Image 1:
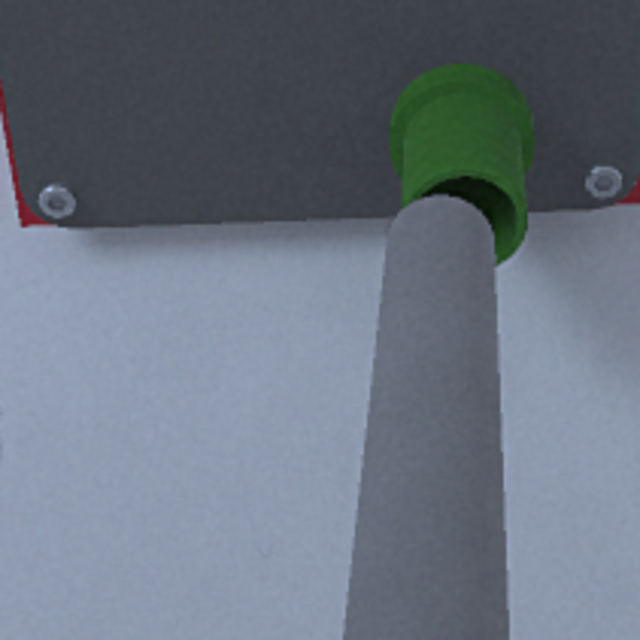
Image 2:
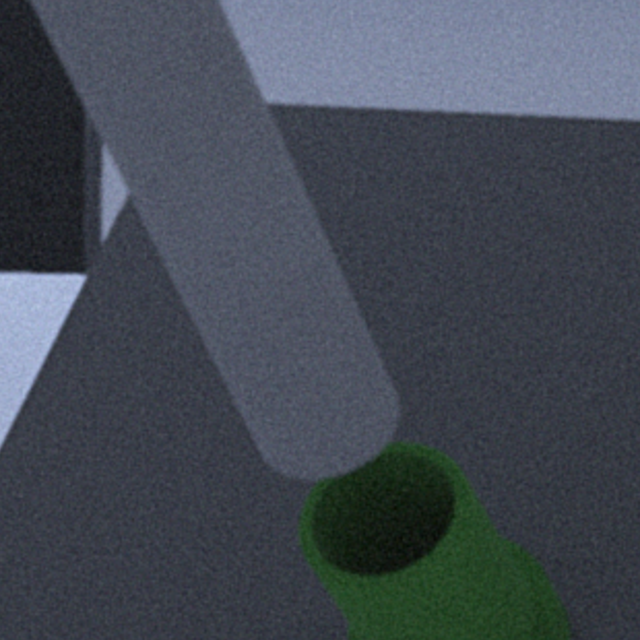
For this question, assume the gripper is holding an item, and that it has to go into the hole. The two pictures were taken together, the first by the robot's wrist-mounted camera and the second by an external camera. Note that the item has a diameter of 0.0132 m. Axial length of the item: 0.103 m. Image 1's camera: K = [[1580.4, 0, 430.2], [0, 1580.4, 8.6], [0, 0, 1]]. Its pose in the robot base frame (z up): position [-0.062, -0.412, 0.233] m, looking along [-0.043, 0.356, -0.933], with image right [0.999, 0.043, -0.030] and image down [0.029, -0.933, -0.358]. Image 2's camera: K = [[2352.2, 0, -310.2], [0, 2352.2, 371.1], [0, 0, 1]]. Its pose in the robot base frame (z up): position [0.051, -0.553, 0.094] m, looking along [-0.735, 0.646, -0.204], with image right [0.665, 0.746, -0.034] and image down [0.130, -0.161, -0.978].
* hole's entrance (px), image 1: [464, 222]
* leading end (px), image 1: [440, 245]
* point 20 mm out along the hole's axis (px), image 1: [468, 314]
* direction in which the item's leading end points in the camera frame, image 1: [0.02, -0.30, 0.95]
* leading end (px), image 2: [328, 424]
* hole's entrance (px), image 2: [382, 513]
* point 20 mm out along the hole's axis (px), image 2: [306, 393]
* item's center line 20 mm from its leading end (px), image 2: [256, 274]
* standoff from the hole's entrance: 10 mm
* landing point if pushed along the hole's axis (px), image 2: [364, 481]
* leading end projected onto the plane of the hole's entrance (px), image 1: [440, 203]
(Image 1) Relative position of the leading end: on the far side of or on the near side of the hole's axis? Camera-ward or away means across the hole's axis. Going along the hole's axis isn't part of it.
near side
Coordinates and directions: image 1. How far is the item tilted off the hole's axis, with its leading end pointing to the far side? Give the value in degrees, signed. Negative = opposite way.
7
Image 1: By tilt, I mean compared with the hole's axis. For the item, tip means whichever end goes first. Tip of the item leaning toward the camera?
No
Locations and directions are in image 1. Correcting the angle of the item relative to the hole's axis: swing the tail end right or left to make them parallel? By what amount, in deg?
1° right
